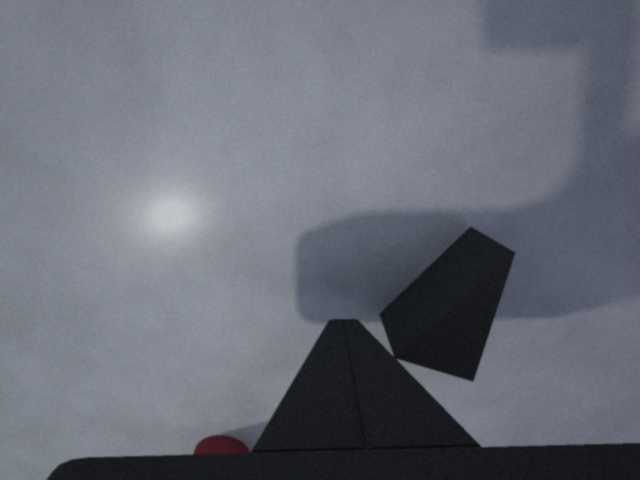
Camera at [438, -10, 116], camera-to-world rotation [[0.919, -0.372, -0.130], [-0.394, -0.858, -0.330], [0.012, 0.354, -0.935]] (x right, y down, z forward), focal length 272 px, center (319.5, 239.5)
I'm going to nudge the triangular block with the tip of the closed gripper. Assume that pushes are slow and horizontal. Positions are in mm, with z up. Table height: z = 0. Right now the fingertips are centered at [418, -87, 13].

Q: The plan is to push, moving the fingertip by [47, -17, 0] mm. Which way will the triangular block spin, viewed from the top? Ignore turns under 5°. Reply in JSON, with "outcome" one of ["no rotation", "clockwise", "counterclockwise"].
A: {"outcome": "counterclockwise"}
